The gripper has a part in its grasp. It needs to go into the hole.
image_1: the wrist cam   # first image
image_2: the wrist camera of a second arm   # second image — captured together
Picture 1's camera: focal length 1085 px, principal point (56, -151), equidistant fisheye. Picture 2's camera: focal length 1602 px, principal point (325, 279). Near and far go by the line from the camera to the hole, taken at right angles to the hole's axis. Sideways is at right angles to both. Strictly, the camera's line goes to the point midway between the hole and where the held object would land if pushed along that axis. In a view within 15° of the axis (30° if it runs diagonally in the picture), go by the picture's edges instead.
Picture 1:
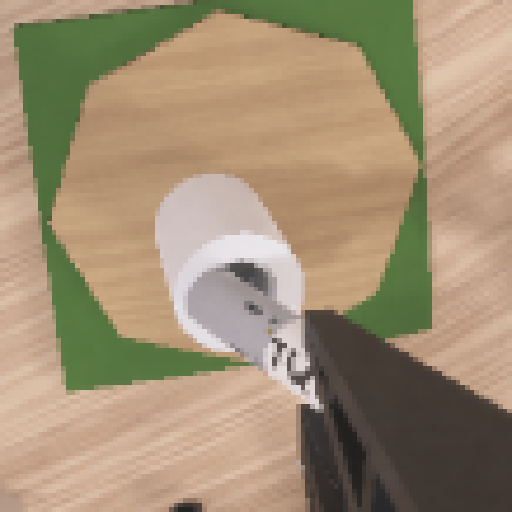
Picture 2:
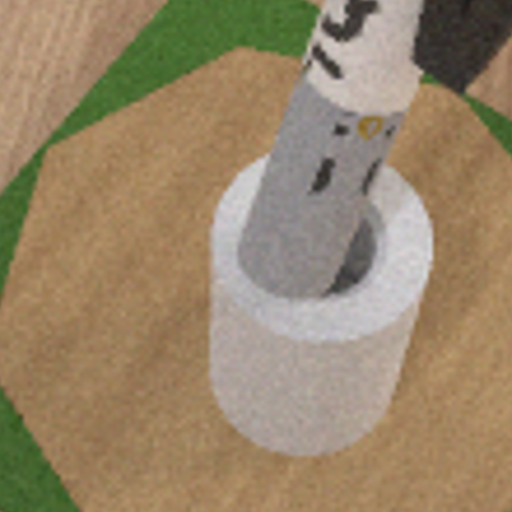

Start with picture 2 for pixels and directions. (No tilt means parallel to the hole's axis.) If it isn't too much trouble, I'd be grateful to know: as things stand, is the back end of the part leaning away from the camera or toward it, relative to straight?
Away
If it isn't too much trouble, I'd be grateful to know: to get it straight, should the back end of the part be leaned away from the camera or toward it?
Toward
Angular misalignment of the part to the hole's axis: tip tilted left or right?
Left
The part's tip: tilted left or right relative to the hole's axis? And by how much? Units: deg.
10° left
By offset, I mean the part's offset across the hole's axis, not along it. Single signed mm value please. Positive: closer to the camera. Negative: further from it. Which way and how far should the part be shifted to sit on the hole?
-4.1
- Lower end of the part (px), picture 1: (211, 296)
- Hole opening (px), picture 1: (239, 293)
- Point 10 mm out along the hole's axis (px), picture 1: (249, 317)
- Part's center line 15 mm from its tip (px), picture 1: (256, 326)
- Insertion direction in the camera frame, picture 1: [-0.01, 0.00, 1.00]
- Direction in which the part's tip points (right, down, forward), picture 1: [-0.36, 0.02, 0.93]
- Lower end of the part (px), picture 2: (285, 262)
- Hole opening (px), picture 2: (322, 239)
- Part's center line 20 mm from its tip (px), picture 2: (341, 122)
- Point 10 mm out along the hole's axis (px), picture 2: (329, 194)
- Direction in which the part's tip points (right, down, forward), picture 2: [-0.28, 0.65, 0.71]
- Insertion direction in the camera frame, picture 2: [-0.07, 0.42, 0.90]
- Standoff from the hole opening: 0.18 cm
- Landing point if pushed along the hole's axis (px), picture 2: (284, 270)
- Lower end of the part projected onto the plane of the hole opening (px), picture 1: (209, 292)
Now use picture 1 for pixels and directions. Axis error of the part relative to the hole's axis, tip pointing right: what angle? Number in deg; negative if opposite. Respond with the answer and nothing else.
-20
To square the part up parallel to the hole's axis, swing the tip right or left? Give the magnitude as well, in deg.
20° right
